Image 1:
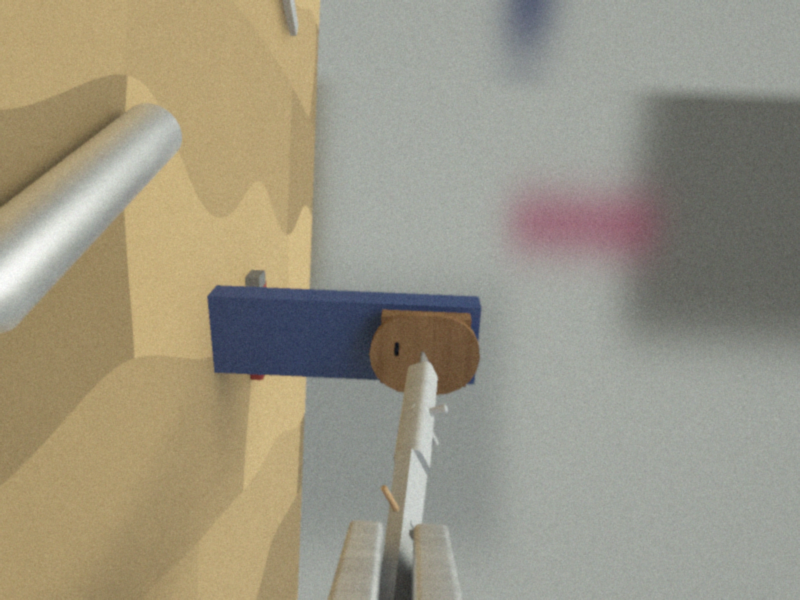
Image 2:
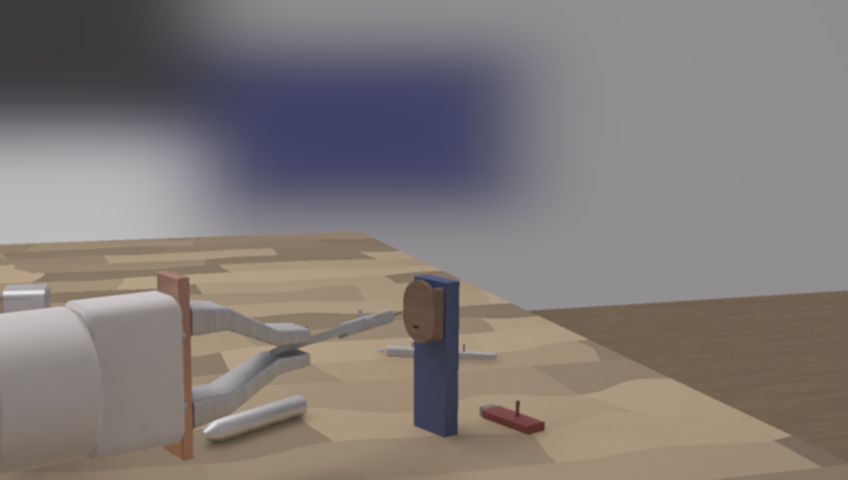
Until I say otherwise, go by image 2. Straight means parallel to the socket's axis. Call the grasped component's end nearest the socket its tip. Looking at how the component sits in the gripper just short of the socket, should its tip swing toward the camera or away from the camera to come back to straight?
Its tip should swing 6° toward the camera.

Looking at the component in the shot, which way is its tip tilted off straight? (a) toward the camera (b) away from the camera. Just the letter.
b

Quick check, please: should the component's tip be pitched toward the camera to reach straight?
Yes

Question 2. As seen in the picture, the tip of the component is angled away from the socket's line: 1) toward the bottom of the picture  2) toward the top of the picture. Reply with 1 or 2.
2

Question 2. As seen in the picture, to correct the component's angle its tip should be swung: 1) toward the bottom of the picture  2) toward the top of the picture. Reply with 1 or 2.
1

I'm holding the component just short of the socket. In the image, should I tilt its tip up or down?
Down

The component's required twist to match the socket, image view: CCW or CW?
CW

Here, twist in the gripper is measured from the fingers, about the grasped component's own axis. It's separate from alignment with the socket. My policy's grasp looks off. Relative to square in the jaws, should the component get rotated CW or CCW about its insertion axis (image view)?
CW

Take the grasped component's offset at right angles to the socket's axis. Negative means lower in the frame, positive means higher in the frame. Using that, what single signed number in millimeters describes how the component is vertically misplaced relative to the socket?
+9 mm
